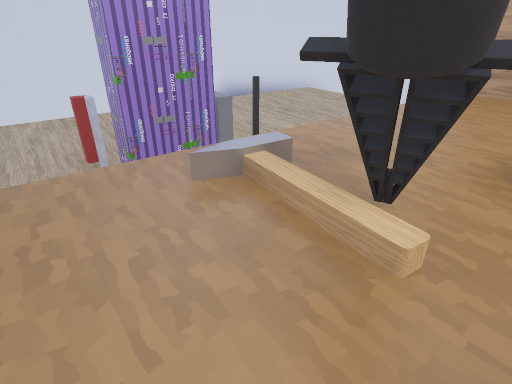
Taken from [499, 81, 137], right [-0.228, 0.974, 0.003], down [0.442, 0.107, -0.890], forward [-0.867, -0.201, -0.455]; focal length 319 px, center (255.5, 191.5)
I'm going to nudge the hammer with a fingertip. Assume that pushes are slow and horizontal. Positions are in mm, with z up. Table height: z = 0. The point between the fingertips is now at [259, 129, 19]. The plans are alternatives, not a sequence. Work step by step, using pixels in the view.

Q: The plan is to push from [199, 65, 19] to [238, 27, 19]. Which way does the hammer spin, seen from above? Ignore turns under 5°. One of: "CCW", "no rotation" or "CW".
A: Center of mass: [255, 157]
Path: [308, 162] to [262, 173]
Looking along the push, its line passes 49 mm left of the center of mass.
Pushing on the left turns it clockwise.
Answer: CW

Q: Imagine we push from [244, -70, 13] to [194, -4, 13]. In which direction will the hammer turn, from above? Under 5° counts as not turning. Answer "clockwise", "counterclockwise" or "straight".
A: Center of mass: [255, 157]
Path: [162, 172] to [243, 160]
Looking along the push, its line passes 2 mm left of the center of mass.
That leaves almost no lever to turn it.
Answer: straight

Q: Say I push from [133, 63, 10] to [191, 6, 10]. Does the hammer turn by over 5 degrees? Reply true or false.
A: Center of mass: [255, 157]
Path: [311, 148] to [252, 162]
Looking along the push, its line passes 1 mm left of the center of mass.
That leaves almost no lever to turn it.
Answer: false

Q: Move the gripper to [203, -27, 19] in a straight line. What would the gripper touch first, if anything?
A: Path of the gripper's tip: [384, 196] to [219, 155]
Height above the table: 19 mm to 19 mm
After 30 mm, a finger hits the hammer at [335, 186].
Answer: The hammer
